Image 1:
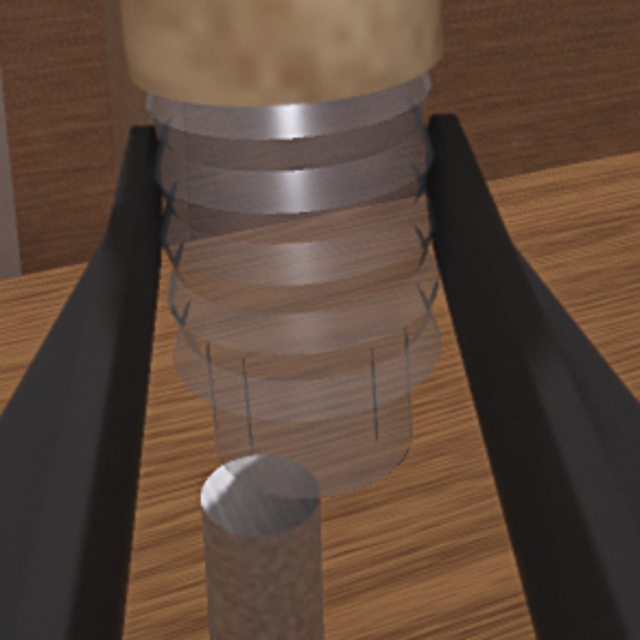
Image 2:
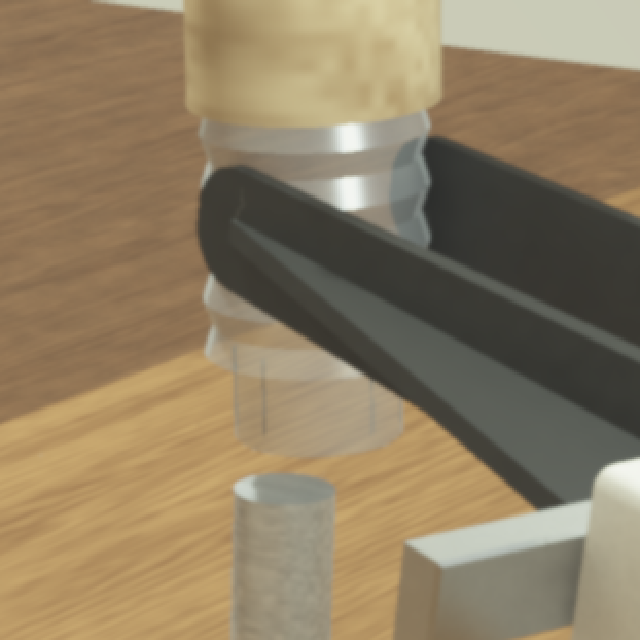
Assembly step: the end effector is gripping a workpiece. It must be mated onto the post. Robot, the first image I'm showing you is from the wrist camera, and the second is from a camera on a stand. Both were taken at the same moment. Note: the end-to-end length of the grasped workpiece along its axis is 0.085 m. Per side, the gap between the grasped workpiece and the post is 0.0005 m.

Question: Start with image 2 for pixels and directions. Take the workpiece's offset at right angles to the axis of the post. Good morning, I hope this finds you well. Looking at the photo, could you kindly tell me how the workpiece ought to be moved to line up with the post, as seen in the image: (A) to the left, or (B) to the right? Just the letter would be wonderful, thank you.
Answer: A

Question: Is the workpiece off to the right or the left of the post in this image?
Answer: The right

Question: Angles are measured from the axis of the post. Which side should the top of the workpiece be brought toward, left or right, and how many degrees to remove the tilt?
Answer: Right, 3°

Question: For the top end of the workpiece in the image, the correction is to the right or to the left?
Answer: right

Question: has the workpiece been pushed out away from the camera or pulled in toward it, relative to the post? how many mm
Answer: pushed out away from the camera, 4.8 mm
